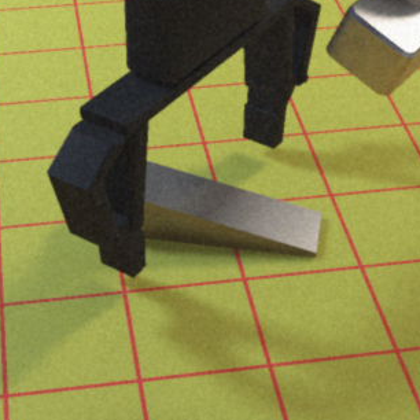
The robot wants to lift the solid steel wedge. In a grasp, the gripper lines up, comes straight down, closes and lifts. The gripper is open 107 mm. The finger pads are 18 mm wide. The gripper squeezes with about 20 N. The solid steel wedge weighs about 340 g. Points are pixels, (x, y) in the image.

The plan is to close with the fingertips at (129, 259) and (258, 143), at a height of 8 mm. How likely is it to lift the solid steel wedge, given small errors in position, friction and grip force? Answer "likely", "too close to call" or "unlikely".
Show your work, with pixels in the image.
Way in: clear.
The fingers overlap it by 13 mm from their tips.
Width at the pads: 37 mm
Once gripped, the pads press on it head-on.
Weight: about 340 g
Center of mass: (183, 207), 1 mm horizontally from the middle of where it's gripped
The pads can hold that.
Answer: likely
